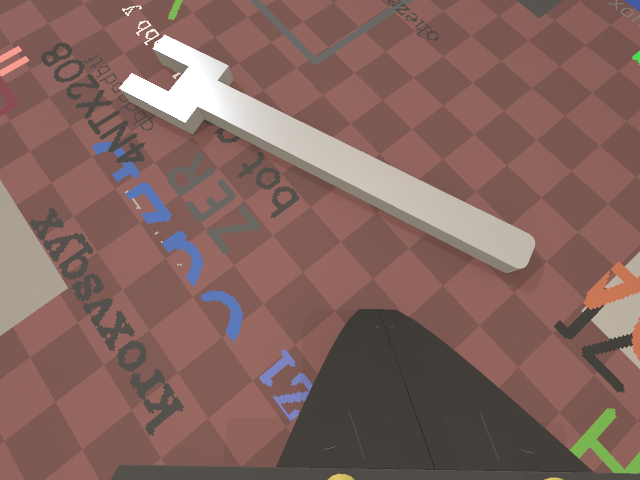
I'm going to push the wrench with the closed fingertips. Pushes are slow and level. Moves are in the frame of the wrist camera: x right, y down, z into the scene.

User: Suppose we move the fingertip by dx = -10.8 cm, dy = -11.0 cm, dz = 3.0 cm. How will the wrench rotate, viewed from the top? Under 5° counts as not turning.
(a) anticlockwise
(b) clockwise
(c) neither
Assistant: b

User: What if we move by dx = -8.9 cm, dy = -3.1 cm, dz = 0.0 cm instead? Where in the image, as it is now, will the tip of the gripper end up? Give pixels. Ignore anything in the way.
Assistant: (132, 232)

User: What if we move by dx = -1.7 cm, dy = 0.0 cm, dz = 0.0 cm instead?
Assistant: (329, 317)
